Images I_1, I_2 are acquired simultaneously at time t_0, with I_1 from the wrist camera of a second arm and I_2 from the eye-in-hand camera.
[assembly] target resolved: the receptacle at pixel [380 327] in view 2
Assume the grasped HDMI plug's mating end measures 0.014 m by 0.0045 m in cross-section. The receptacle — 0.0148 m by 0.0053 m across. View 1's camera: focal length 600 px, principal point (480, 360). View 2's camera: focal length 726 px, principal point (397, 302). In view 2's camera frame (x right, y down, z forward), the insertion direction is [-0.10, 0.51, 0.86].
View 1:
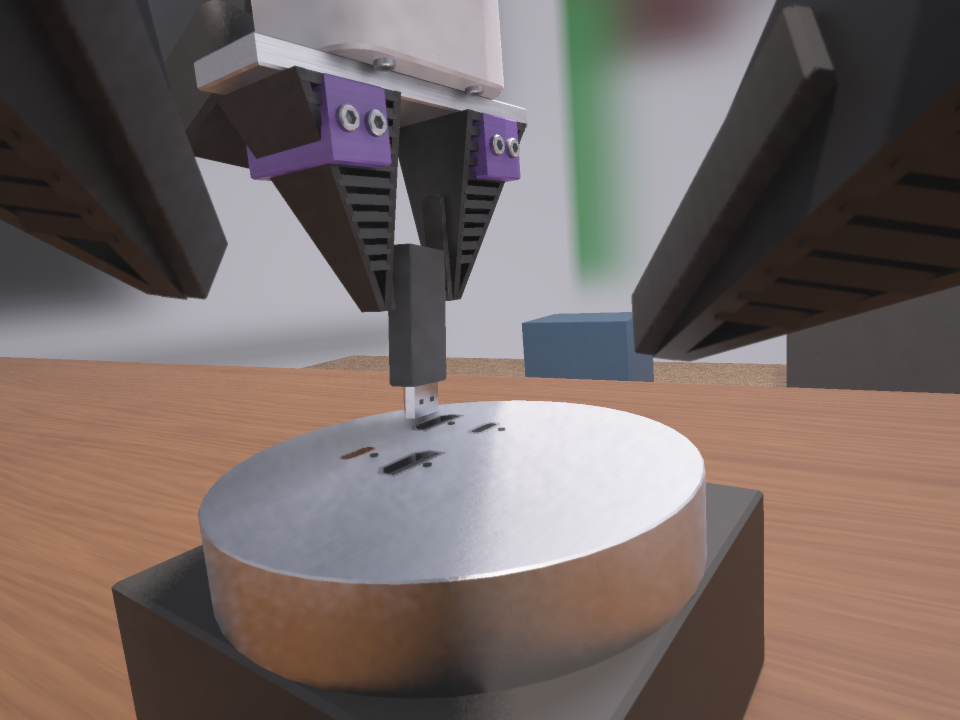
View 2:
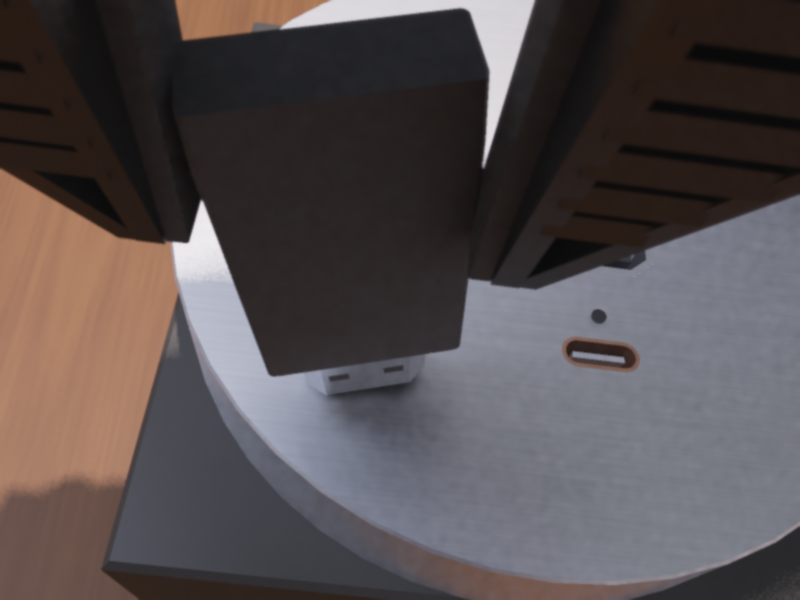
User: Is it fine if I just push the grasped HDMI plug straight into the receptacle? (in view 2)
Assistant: Not yet. Tilt the grasped HDMI plug's top 7° to the right, pivoting on its bottom. Turn it 14° clockwise, as seen from its top. Shift the grasped HDMI plug 0.9 mm to the right and 6.8 mm further from the camera. Then guide it straight in.
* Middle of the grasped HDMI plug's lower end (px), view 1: (419, 415)
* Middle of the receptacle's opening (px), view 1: (435, 421)
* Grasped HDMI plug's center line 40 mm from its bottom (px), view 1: (417, 270)
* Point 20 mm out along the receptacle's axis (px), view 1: (428, 348)
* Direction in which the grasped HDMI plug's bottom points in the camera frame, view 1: [0.01, 1.00, 0.07]
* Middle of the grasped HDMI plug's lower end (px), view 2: (365, 372)
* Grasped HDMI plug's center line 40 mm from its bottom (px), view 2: (336, 126)
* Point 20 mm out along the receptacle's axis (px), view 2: (396, 232)
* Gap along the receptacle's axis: 1.0 mm
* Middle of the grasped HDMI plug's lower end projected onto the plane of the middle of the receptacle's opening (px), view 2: (365, 375)
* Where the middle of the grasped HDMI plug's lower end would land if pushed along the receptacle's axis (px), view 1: (420, 418)
